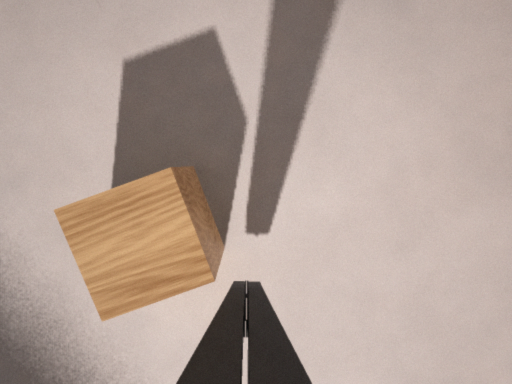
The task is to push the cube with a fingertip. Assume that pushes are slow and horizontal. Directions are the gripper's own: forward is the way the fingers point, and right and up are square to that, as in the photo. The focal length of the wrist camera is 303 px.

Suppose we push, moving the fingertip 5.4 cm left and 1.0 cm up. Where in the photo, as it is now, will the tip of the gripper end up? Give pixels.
(136, 268)

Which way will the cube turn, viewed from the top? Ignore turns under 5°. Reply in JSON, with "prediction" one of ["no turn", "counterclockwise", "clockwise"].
{"prediction": "clockwise"}

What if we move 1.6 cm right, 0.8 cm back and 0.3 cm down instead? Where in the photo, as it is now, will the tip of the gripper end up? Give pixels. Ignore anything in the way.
(281, 303)

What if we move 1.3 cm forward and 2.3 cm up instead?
(247, 238)

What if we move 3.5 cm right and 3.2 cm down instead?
(314, 352)

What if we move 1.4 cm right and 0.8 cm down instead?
(273, 306)
